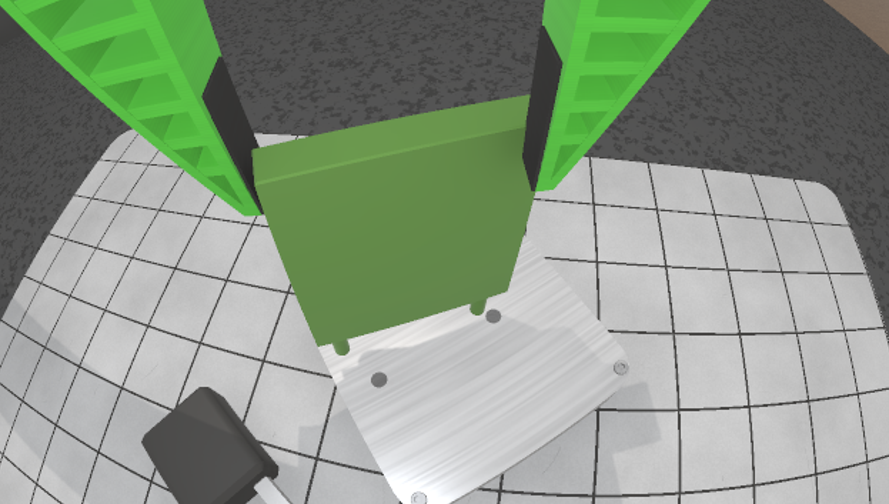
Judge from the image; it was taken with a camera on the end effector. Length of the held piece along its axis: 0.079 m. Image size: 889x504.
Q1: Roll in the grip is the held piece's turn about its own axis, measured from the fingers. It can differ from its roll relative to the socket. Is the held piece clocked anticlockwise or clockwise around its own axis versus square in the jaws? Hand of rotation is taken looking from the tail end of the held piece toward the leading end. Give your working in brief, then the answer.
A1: Across its leading end, its midline runs from x=335, y=351 to x=483, y=307
Square in the fingers, that would run from x=333, y=332 to x=489, y=324
So it's rolled about 15° anticlockwise
Final answer: Anticlockwise
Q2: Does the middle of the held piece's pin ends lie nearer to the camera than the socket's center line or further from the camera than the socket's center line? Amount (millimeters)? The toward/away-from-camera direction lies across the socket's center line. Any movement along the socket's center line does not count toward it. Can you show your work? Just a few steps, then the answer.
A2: Leading end at x=411, y=330, socket at x=437, y=348
Gap along the axis ≈ 12.8 mm
Pushed straight in, it lands at x=415, y=345
Its miss has a component of 7.6 px further from the camera
Scale that way ≈ 2.68 px/mm
Offset = 7.6 / 2.68 = 2.8 mm
Final answer: Further, 2.8 mm
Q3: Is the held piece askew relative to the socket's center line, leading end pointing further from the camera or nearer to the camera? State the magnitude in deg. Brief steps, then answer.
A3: Leading end at x=411, y=330
50 mm back along its center line: x=408, y=231
If it were straight, that would be at x=387, y=241
The difference has a component of 6.2 px further from the camera
At about 3.55 px/mm, that's 6.2 / 3.55 = 1.7 mm
Its tail end leans asin(1.7 / 50) = 2° that way, so its leading end points nearer to the camera
Final answer: Nearer, 2°
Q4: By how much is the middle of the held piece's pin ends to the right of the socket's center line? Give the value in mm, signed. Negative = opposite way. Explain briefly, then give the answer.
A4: Leading end at x=411, y=330, socket at x=437, y=348
Gap along the axis ≈ 12.8 mm
Pushed straight in, it lands at x=415, y=345
Its miss has a component of 21.2 px to the left
Scale that way ≈ 2.94 px/mm
Offset = 21.2 / 2.94 = 7.2 mm
Final answer: -7.2
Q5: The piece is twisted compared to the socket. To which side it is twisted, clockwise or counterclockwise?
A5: Clockwise
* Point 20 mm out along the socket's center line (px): x=433, y=324
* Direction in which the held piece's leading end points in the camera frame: [-0.04, 0.70, 0.71]
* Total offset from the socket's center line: 7.8 mm
